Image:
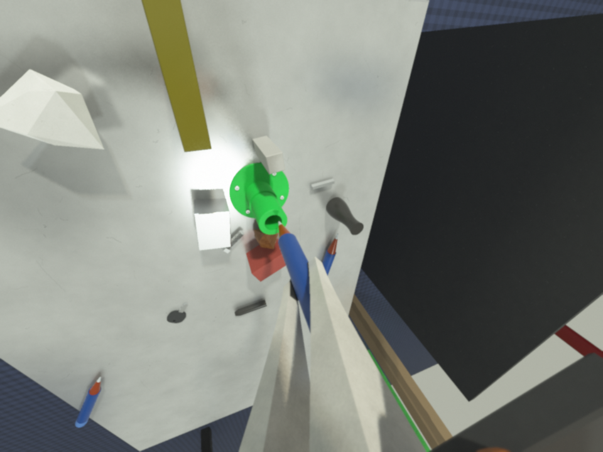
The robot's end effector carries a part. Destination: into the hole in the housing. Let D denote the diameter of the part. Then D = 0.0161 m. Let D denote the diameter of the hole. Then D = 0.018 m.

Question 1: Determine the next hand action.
Tilt the part's tail end 2.6 degrees right and 8.2 degrees away from the camera, pivoting on its leading end. Move the part 5.2 mm left and 2.5 mm away from the camera. Then guide it straight in.
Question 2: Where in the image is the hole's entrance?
[273, 222]
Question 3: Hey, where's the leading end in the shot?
[279, 222]
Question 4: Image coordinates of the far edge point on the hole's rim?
[276, 228]
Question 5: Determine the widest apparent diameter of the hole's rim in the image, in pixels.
18 px
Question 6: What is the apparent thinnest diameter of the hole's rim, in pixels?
14 px
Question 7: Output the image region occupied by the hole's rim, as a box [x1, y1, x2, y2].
[264, 214, 282, 230]
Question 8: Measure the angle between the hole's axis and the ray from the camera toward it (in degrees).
37.2 degrees
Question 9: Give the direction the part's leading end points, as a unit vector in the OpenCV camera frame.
[-0.25, -0.47, 0.84]
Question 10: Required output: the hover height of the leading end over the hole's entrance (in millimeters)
6.7 mm
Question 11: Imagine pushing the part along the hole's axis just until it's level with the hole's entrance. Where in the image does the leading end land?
[277, 218]
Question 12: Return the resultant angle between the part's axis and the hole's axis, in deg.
8.6 degrees
